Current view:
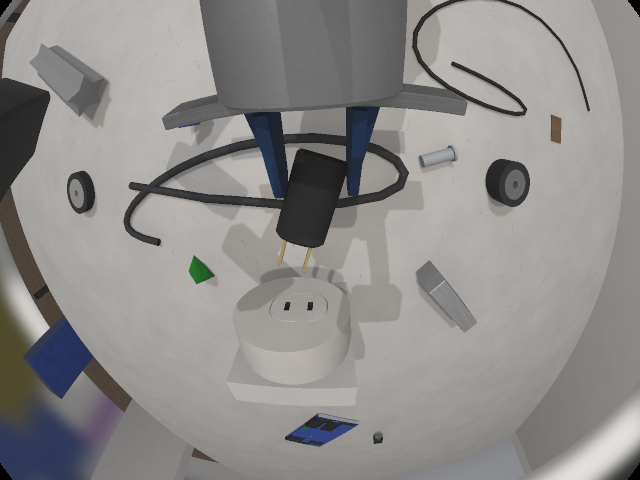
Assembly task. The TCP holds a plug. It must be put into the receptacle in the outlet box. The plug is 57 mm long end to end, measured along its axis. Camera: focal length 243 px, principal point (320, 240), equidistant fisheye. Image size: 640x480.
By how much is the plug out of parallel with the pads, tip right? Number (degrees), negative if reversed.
-19
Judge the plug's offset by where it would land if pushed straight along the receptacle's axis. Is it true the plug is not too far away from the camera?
No
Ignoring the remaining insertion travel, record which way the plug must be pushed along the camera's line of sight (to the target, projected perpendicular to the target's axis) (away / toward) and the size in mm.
Toward, 2.4 mm
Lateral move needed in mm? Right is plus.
1.4 mm
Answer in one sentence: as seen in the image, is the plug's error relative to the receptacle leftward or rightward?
Its error is leftward.
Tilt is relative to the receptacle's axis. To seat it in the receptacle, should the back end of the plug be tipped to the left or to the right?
left
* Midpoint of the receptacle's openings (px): (298, 306)
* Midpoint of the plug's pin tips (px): (291, 266)
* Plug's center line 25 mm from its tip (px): (304, 220)
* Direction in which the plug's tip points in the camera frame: [-0.28, 0.90, 0.34]
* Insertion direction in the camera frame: [0.04, 0.92, 0.38]
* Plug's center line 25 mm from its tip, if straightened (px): (287, 219)
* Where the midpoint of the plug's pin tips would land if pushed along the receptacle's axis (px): (295, 303)
